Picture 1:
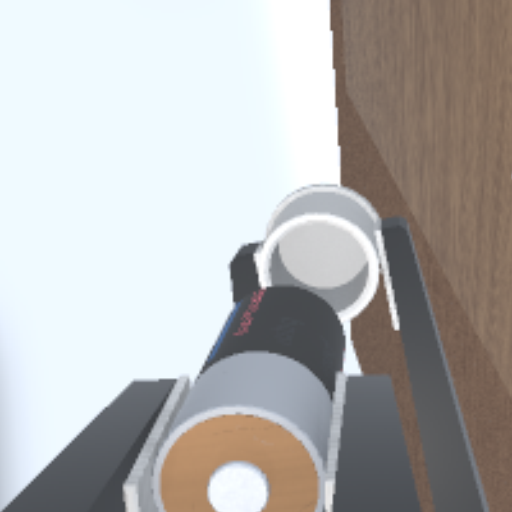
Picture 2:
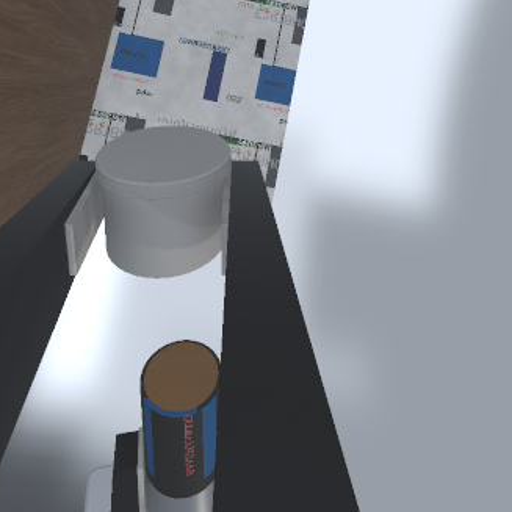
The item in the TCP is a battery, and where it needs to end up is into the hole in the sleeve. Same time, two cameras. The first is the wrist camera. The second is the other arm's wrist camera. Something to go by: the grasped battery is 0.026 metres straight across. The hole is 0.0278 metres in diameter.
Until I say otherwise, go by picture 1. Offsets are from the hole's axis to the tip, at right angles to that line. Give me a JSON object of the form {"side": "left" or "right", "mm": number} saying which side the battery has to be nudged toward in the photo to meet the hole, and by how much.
{"side": "right", "mm": 4}
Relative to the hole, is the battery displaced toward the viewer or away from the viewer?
Toward the viewer
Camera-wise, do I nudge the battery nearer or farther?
farther
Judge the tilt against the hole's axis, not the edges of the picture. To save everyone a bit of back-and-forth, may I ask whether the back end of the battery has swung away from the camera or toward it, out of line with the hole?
Toward
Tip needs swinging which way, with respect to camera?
Toward the camera.
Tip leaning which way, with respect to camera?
Away from the camera.
